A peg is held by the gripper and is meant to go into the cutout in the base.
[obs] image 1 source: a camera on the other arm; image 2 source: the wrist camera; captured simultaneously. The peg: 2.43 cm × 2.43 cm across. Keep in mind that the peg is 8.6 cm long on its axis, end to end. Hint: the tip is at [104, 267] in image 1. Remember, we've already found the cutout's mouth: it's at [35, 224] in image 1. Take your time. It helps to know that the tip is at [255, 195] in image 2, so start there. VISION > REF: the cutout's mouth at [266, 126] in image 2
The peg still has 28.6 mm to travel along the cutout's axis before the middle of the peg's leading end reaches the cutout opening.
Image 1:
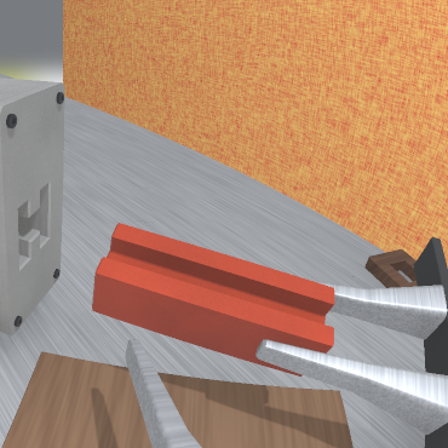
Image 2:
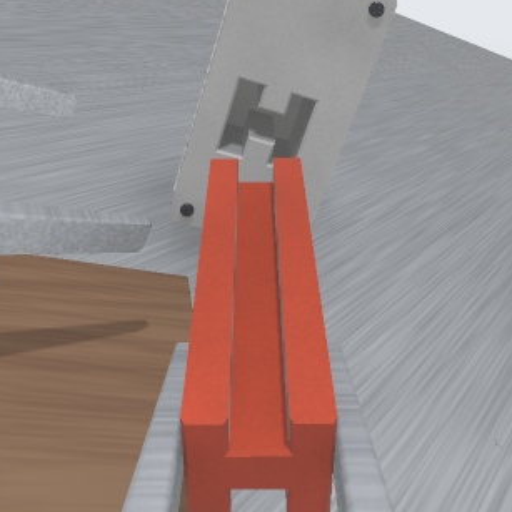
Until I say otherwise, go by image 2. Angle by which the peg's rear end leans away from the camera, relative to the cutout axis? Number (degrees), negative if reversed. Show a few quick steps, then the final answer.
If it were straight, the peg would be seen about 27° from end-on
It's seen about 31° from end-on
Its rear end leans 31 - 27 = 4° away from the camera, so its tip points toward the camera
Answer: +4
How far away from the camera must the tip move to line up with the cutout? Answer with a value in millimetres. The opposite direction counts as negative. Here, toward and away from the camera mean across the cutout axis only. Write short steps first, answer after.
Image 2: tip at [255, 195], cutout at [266, 126]
Image 1: tip at [104, 267], cutout at [35, 224]
Let g be the gap along the axis, d the offset away from image 2's camera, and s the offset to the right in image 2
s ≈ -3.4 mm
In image 2 it looks 19.2 mm out along the axis: 0.35 g + 0.94 d + 0.02 s = 19.2
In image 1 it looks 28.4 mm out along the axis: 0.92 g + 0.31 d + 0.25 s = 28.4
Solving: g = 28.5 mm, d = 9.9 mm
Answer: -9.9
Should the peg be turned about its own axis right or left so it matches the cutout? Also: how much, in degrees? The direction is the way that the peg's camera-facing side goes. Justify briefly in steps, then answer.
Across its tip, its midline runs from [214, 195] to [296, 195]
Matched to the cutout, that would run from [216, 185] to [294, 205]
So it's rolled about 17° left
Answer: Right, 17°
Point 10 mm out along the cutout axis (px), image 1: [59, 231]
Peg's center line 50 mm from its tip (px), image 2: [257, 318]
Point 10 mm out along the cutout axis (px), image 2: [266, 138]
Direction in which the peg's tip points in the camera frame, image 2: [-0.01, -0.45, 0.89]
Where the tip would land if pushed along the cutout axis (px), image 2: [256, 155]
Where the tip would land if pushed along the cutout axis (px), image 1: [35, 248]
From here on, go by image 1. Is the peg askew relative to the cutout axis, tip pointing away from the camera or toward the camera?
Toward
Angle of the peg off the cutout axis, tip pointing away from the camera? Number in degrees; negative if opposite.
-4
